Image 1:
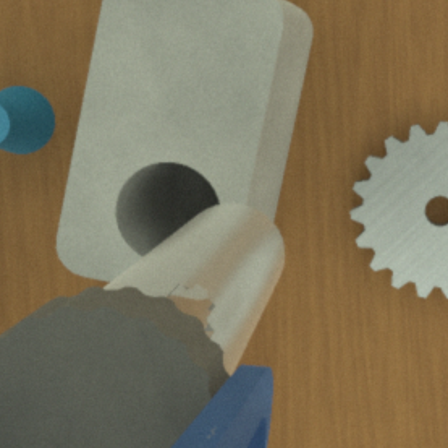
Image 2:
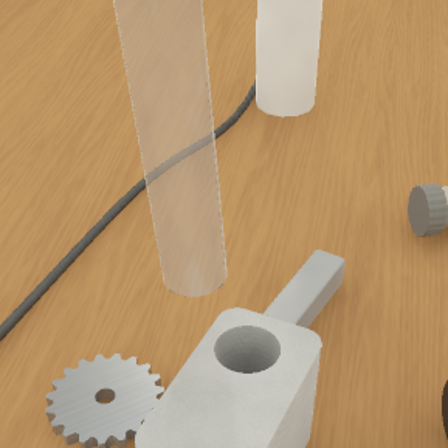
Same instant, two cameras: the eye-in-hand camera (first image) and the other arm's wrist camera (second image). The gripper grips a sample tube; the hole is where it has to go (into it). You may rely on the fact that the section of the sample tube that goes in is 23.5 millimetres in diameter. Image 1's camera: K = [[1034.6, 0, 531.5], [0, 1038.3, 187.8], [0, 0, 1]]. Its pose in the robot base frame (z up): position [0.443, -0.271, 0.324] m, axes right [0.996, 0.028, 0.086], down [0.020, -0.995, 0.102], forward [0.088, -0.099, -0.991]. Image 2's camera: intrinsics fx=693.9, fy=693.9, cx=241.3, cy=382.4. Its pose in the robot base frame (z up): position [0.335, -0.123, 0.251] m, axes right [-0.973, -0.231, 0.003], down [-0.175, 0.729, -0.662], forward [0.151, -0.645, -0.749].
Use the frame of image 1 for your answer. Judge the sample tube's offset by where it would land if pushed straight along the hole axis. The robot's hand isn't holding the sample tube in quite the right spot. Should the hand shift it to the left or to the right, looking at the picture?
It should shift it to the left.

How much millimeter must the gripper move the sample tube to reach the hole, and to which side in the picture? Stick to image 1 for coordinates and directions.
21 mm to the left

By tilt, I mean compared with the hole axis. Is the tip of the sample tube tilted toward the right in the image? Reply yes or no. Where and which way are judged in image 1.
no

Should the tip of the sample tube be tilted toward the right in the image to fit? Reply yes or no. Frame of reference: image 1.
yes

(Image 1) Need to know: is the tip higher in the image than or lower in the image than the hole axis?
Lower

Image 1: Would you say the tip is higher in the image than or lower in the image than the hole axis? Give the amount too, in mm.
Lower, 6 mm

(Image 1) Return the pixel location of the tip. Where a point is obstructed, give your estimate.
(232, 253)

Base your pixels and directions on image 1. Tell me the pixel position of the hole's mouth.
(168, 213)

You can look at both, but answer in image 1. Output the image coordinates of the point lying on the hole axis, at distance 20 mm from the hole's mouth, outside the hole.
(145, 224)

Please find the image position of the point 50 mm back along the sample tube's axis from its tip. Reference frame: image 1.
(195, 300)

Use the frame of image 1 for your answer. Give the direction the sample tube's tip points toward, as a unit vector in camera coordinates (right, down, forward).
[-0.15, -0.11, 0.98]

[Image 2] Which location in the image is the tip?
(195, 277)

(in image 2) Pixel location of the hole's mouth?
(247, 348)

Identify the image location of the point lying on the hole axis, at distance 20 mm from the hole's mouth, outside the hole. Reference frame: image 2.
(247, 310)

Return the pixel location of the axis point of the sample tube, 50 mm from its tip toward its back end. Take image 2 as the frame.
(178, 152)

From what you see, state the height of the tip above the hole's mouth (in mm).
27 mm

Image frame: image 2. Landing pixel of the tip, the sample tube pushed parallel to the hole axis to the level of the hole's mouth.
(198, 330)

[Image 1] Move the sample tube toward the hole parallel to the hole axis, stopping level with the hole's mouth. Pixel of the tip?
(253, 236)

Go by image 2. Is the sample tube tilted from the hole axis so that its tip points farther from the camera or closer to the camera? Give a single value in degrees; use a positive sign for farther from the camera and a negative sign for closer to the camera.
-1

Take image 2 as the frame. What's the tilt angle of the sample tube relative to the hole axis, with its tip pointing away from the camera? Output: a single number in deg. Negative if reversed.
-1
